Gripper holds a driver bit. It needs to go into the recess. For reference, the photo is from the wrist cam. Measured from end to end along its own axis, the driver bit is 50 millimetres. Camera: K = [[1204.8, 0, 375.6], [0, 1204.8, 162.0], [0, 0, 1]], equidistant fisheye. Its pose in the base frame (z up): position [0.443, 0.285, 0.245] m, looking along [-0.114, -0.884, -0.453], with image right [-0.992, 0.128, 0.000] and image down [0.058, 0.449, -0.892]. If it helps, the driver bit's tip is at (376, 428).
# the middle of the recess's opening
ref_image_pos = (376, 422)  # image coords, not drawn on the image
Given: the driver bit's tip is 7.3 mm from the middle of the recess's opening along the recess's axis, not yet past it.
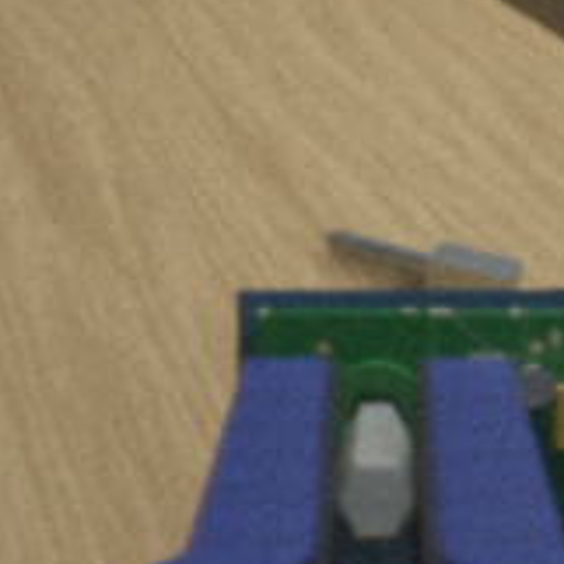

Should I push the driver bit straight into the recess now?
Yes. It's lined up and straight, so slide it straight in.
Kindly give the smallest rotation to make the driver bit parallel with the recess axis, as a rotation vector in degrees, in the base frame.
[0, 0, 0]
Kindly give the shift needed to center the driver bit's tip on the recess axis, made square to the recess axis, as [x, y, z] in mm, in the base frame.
[0.0, 0.0, 0.0]
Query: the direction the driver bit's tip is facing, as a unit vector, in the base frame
[-0.11, -0.82, -0.56]
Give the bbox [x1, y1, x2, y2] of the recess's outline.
[348, 396, 403, 447]
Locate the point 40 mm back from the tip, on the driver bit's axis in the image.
(376, 480)
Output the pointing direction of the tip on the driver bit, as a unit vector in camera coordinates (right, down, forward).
[0.00, 0.12, 0.99]
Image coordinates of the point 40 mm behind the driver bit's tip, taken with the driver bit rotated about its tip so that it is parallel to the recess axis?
(376, 480)
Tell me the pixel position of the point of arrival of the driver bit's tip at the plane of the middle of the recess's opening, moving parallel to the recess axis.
(376, 422)
